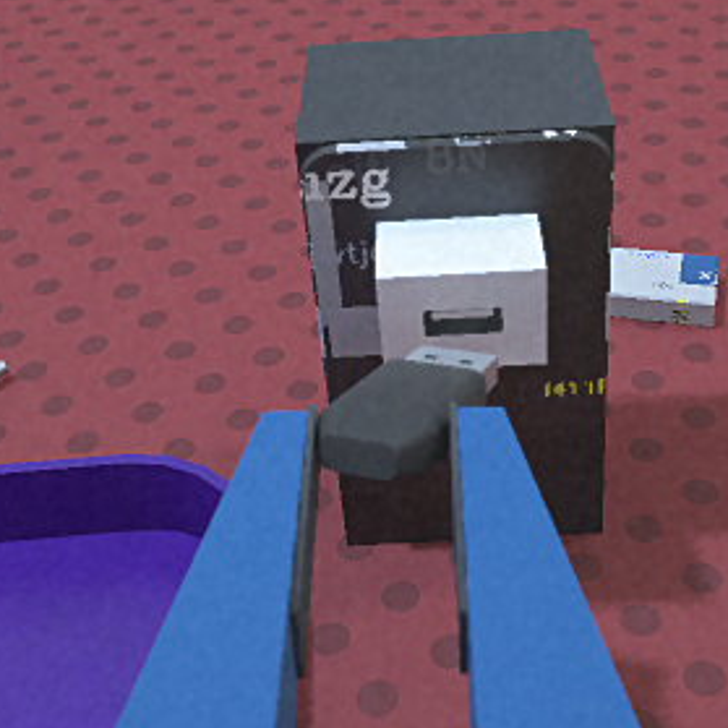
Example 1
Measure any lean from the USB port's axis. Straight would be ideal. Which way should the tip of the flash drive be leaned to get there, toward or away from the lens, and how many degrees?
Toward the lens, 25°
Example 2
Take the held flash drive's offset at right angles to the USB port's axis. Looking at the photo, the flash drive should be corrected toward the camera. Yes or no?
No
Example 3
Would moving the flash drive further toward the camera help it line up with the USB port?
No
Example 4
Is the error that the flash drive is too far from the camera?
No
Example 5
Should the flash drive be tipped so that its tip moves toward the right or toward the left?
Its tip should move toward the left.
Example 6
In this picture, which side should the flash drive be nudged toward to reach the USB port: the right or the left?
It should be nudged toward the right.
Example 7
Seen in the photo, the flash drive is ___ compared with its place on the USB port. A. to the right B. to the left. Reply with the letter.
B
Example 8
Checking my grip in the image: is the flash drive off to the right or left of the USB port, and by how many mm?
Left, 1.0 mm
